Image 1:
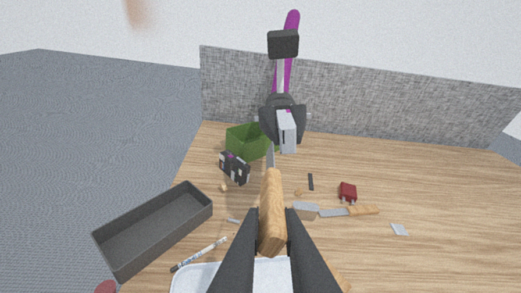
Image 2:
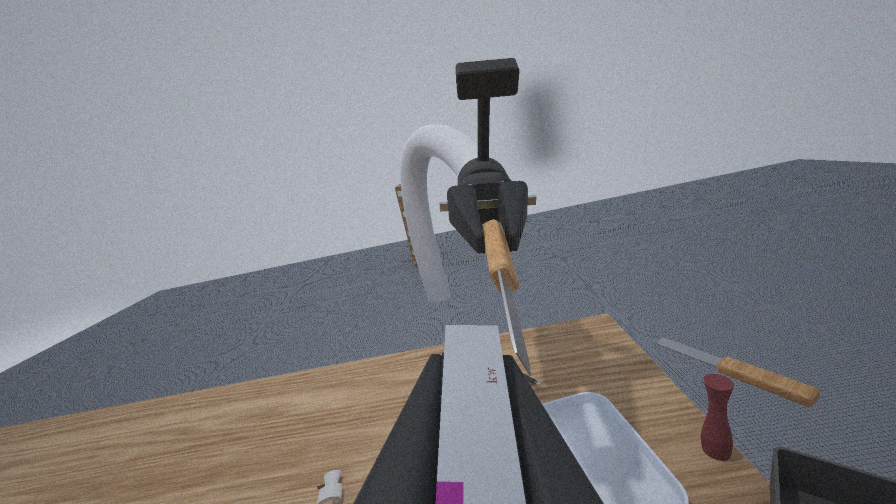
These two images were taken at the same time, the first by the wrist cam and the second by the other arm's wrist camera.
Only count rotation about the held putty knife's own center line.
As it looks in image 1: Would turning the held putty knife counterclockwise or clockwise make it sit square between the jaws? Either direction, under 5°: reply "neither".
Counterclockwise
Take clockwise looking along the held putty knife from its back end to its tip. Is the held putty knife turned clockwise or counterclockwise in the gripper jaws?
Clockwise
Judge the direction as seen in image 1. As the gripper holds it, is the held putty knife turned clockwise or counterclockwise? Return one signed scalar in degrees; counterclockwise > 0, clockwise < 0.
-24
